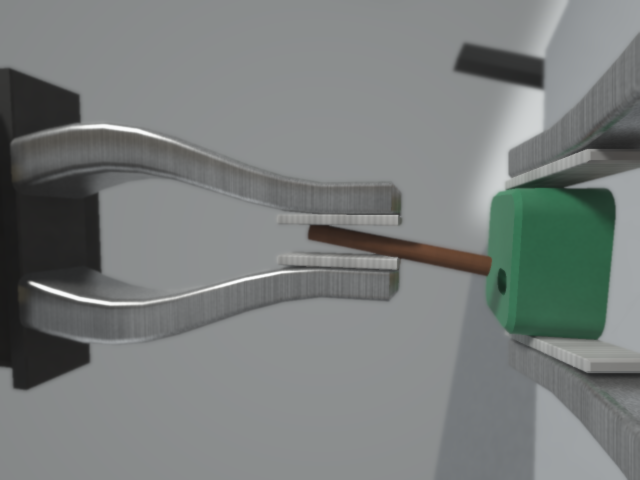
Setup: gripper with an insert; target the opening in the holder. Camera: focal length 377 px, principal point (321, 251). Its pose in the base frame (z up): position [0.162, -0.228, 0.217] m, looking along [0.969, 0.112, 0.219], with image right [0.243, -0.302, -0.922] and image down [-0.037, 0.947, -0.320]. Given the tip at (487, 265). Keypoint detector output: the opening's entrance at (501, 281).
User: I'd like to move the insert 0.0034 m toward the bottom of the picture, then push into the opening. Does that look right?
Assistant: No. Tilt the insert's tail end 10° toward the bottom of the picture, pivoting on its tip. Turn it 3° clockwise, as seen from its tail end. Then make that move, and slide it straight in.
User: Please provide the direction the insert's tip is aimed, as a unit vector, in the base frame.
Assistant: [0.01, -0.12, -0.99]
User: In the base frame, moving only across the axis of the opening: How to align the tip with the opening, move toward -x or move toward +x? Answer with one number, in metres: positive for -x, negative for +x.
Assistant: -0.0002
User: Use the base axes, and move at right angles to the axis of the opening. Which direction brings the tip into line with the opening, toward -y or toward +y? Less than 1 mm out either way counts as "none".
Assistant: +y
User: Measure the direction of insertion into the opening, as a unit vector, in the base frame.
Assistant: [0.00, -0.29, -0.96]
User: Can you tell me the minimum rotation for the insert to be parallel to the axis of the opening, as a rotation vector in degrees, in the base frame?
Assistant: [-10, 0, 0]
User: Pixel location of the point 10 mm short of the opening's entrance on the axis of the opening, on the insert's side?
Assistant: (455, 279)
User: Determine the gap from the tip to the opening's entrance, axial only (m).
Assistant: 0.0032
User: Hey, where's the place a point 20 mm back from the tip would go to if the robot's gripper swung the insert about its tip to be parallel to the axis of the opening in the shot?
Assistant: (398, 262)
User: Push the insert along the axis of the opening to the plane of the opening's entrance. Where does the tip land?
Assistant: (502, 266)
